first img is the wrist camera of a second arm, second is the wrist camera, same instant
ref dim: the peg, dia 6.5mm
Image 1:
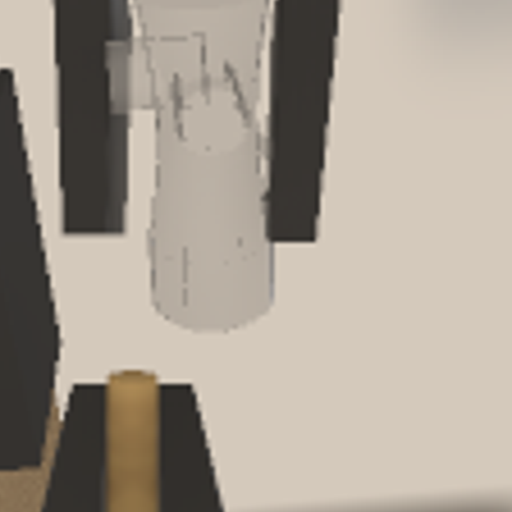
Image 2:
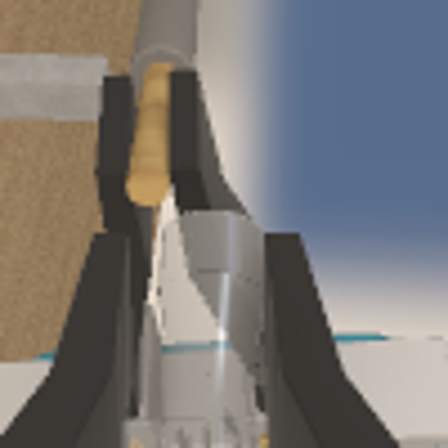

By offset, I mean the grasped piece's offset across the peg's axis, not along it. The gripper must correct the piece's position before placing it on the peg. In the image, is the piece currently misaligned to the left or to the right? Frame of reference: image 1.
To the right
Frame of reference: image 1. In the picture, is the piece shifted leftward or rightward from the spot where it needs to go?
It's shifted rightward.
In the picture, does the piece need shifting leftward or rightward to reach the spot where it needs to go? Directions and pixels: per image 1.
It needs shifting leftward.
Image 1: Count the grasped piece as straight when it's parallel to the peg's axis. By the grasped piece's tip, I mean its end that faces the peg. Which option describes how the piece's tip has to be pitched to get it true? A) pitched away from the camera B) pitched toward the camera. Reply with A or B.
B
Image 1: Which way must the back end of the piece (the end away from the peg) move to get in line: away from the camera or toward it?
Away from the camera
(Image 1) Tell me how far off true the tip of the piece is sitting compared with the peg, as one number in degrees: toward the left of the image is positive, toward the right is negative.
-3°
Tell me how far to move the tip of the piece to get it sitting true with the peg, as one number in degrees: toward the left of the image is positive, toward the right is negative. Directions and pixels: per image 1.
3°
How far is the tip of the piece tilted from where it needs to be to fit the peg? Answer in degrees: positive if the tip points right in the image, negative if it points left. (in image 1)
+3°
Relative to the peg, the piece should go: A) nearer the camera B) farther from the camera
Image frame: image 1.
B
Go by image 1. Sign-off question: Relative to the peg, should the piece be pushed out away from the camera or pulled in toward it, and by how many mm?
Out away from the camera, 2 mm
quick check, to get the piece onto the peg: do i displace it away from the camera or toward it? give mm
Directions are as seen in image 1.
away from the camera, 2 mm
